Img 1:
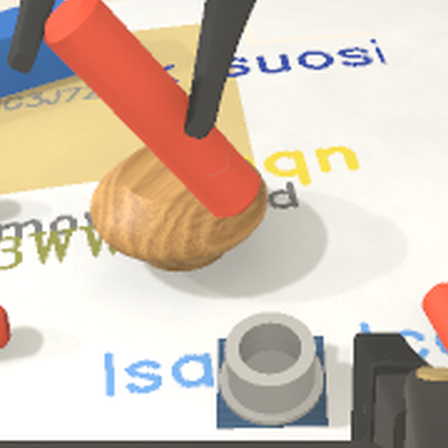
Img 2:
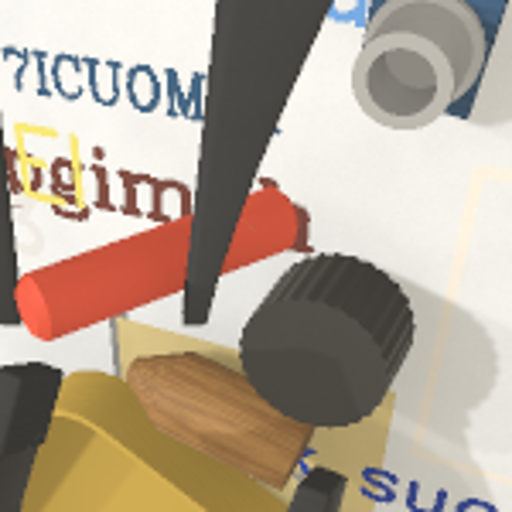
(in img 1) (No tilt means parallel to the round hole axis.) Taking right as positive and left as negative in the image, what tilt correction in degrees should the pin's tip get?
-31°
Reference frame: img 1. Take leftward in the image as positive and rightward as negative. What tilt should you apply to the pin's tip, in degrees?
31°
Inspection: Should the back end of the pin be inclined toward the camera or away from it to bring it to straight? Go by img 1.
The back end should be inclined 6° toward the camera.
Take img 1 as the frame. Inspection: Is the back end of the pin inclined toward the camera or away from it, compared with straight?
The back end is inclined 6° away from the camera.
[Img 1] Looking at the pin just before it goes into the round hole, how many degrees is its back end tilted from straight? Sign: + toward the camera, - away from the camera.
-6°
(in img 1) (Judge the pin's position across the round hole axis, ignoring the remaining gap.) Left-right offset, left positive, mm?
4.3 mm
